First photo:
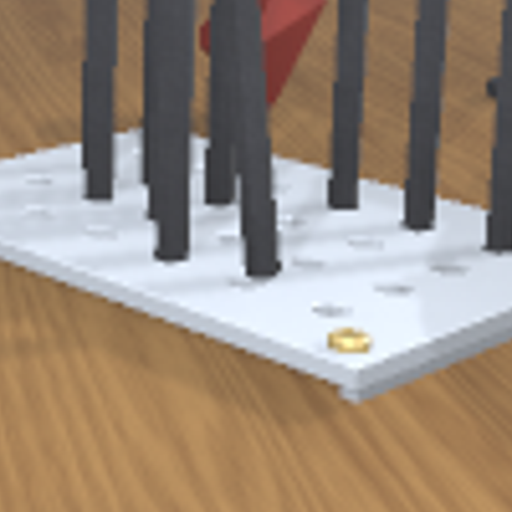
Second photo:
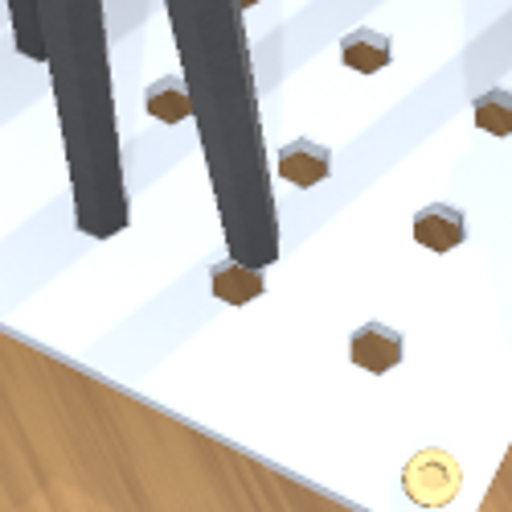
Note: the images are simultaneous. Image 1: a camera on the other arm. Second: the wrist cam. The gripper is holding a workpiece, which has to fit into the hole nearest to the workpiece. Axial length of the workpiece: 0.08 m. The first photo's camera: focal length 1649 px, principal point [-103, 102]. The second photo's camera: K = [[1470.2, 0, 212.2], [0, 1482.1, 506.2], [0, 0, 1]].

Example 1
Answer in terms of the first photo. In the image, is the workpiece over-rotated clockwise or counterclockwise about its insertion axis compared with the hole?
clockwise
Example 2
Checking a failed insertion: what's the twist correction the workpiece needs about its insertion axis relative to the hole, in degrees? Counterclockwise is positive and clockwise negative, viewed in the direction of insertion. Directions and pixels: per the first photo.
8°
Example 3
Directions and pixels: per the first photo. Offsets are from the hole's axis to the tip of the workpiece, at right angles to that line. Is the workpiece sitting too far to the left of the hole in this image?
No
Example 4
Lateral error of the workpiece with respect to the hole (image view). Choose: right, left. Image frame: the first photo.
Right
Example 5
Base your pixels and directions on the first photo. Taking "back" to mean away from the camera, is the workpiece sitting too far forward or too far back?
too far back
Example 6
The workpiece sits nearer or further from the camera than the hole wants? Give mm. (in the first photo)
Further, 3 mm.
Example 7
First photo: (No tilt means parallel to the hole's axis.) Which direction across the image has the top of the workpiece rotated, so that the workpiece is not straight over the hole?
Left
